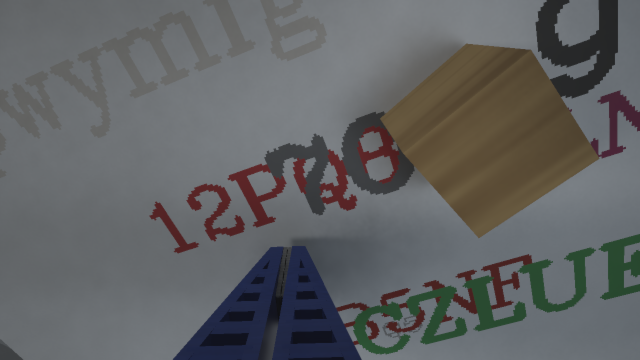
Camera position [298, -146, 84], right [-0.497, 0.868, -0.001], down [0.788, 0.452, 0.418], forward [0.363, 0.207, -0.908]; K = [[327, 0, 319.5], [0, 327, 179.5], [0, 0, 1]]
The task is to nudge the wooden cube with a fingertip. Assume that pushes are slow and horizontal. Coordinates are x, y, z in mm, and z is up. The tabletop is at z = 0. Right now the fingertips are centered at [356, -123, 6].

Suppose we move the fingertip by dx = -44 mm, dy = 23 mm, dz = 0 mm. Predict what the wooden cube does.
It slides, and turns counterclockwise by about 40° (seen from above).

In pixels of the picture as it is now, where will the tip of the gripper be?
[444, 174]

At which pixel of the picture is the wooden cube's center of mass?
[472, 135]
